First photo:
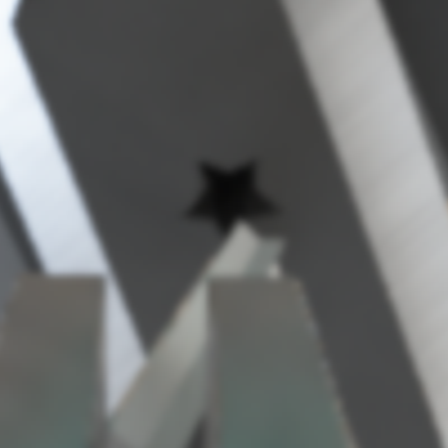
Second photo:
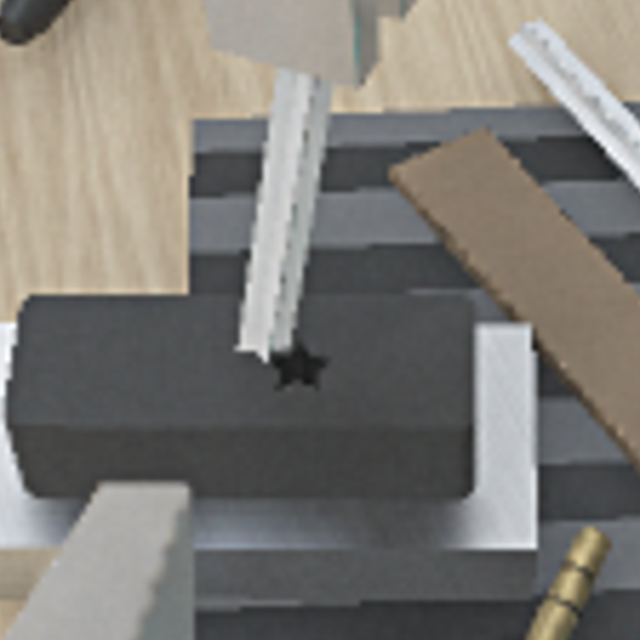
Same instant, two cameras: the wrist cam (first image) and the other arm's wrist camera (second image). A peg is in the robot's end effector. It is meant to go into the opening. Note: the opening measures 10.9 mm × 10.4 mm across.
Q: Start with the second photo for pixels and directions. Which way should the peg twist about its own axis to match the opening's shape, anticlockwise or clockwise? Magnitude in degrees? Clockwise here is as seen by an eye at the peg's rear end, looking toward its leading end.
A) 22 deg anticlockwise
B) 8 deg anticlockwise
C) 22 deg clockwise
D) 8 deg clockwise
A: A

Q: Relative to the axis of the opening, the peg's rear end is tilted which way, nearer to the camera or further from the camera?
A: further

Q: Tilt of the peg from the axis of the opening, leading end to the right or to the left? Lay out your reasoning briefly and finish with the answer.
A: Leading end at (262, 342)
50 mm back along its center line: (299, 101)
If it were straight, that would be at (238, 118)
The difference has a component of 62.7 px to the right
At about 6.92 px/mm, that's 62.7 / 6.92 = 9.1 mm
Its rear end leans asin(9.1 / 50) = 10° that way, so its leading end points to the left
Answer: left

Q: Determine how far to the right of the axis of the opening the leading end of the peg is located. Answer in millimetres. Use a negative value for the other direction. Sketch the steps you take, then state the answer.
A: Leading end at (262, 342), opening at (299, 366)
Gap along the axis ≈ 6.6 mm
Pushed straight in, it lands at (265, 367)
Its miss has a component of 34.3 px to the left
Scale that way ≈ 6.01 px/mm
Offset = 34.3 / 6.01 = 5.7 mm
Answer: -5.7
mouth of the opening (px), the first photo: (230, 199)
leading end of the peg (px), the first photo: (252, 260)
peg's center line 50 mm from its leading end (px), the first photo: (192, 370)
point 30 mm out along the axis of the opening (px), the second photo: (288, 243)
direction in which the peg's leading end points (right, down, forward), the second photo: [-0.16, 0.64, 0.75]
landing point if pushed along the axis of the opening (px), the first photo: (250, 242)
